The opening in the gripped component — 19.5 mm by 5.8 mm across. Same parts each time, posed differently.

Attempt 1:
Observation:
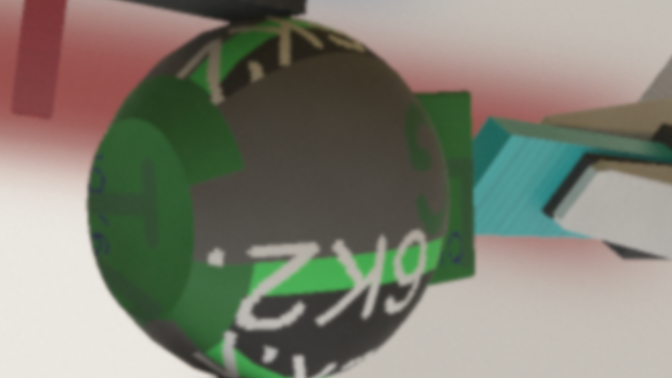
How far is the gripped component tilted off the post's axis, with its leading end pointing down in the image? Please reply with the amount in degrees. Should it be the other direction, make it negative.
-7

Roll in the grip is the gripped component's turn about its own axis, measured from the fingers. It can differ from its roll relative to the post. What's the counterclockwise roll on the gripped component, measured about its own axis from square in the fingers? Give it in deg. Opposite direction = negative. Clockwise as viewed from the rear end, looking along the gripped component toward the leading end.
0

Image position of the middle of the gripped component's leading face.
(438, 184)

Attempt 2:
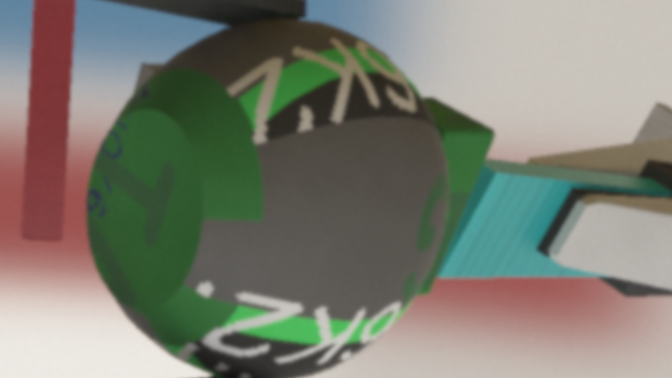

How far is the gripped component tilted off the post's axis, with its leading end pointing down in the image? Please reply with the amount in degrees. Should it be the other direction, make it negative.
-4

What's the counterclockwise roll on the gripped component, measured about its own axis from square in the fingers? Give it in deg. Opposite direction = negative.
-26

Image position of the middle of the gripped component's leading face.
(429, 196)

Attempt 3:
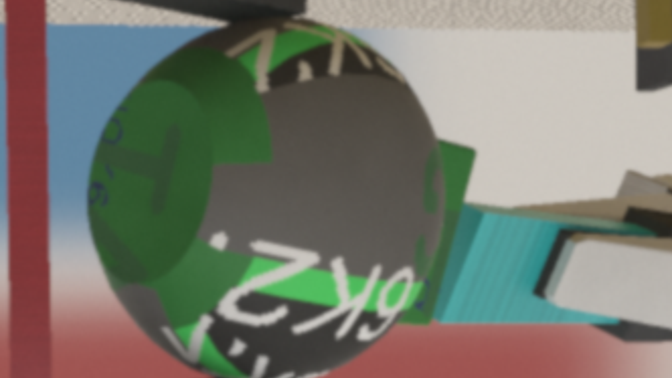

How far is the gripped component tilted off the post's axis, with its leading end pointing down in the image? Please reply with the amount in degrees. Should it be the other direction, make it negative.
2

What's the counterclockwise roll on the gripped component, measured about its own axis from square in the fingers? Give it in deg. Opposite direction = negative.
-11

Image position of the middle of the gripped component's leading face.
(419, 229)

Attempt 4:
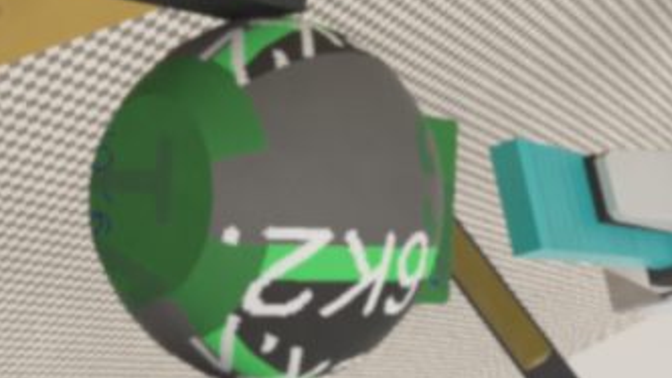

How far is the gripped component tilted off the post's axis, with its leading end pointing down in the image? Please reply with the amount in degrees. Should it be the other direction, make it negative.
-2

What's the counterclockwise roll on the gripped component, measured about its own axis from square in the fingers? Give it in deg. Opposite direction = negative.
0

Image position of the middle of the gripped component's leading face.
(417, 211)

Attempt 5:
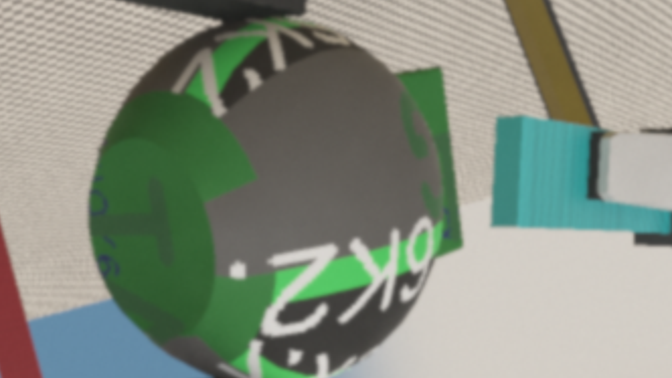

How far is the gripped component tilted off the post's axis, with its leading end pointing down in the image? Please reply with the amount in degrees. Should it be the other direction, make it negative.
-13

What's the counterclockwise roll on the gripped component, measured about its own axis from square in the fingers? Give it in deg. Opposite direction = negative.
3

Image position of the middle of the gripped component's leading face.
(416, 161)

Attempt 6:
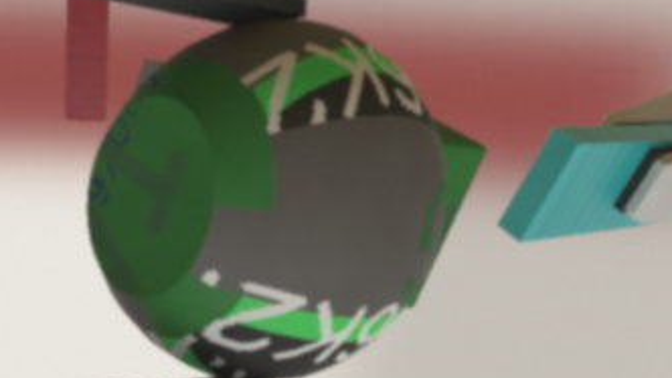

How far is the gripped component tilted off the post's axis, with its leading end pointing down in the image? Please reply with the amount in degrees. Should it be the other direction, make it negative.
5

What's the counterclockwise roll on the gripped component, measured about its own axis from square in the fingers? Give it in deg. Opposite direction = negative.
-26

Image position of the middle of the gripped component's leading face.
(417, 211)

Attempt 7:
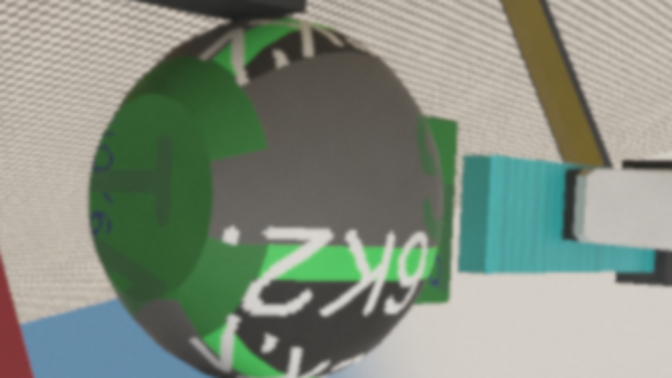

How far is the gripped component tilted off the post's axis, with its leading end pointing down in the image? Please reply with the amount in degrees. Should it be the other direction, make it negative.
0

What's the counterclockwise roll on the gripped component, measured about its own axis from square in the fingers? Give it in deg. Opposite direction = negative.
0

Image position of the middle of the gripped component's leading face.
(417, 211)

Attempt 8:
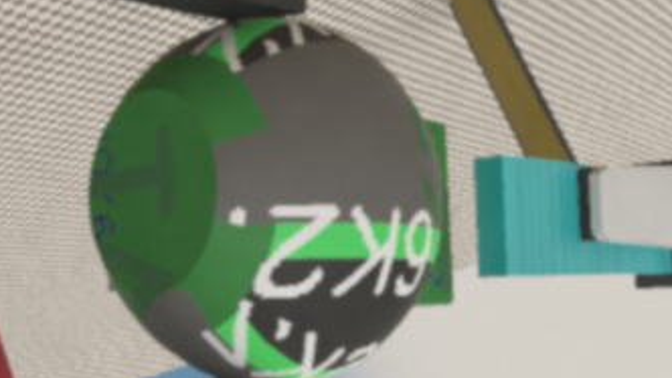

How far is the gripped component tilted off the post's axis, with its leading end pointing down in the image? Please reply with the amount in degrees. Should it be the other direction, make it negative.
2

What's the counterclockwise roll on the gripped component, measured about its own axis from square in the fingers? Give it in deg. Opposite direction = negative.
7

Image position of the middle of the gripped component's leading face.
(413, 217)
